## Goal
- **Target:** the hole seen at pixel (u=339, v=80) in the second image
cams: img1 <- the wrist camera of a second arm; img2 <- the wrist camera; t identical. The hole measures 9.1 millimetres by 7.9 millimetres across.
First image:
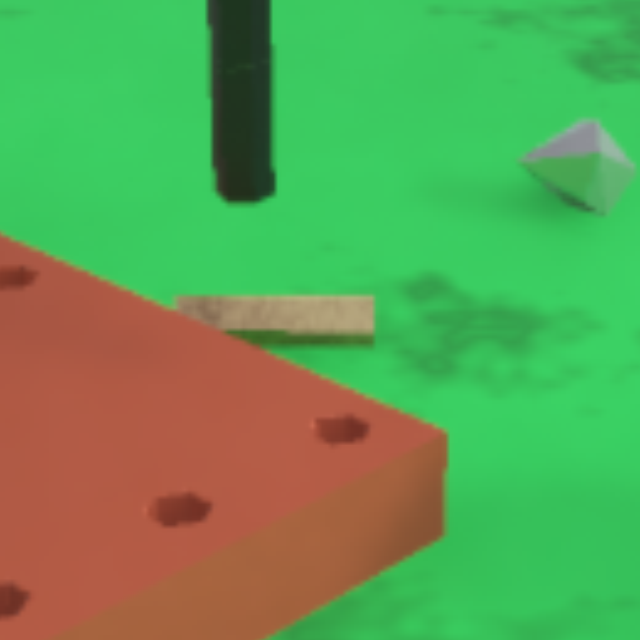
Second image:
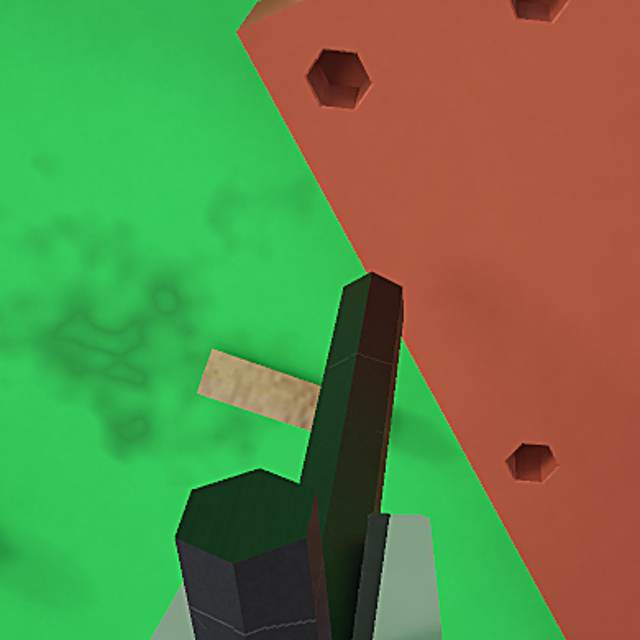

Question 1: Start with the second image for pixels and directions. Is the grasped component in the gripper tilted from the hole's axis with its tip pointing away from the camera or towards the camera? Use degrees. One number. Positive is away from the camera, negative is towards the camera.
-1
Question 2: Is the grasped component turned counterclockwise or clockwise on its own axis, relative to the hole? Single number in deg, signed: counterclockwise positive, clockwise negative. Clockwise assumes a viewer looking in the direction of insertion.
-23
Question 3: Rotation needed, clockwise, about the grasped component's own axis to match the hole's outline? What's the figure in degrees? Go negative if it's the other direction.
-23
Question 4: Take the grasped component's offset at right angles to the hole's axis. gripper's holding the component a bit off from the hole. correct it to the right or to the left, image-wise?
to the left
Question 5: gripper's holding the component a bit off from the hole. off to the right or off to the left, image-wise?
to the right
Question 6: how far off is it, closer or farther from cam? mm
farther, 16.8 mm
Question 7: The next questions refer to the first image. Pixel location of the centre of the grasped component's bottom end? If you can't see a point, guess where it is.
[244, 196]
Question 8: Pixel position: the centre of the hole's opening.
[339, 428]
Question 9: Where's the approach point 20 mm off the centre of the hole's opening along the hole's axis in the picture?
[338, 299]
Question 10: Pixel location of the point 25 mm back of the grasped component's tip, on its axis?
[239, 21]
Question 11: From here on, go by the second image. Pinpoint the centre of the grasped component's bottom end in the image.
[374, 299]
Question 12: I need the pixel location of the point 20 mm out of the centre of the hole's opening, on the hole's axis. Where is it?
[322, 129]
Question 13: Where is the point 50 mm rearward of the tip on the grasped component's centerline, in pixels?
[327, 570]
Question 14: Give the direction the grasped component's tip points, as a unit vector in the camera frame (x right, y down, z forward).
[0.01, -0.55, 0.83]
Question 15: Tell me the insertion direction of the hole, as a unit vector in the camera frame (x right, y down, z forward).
[0.01, -0.54, 0.84]
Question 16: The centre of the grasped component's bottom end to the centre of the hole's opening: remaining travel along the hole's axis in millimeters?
28.5 mm
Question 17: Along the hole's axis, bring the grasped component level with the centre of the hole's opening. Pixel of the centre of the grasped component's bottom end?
[389, 209]
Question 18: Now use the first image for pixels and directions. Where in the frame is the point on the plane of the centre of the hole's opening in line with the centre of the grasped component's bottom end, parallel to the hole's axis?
[249, 378]
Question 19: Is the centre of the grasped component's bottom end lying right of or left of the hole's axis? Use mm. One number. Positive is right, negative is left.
-12.6
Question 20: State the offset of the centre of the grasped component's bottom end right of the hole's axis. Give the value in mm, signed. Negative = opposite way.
-12.6
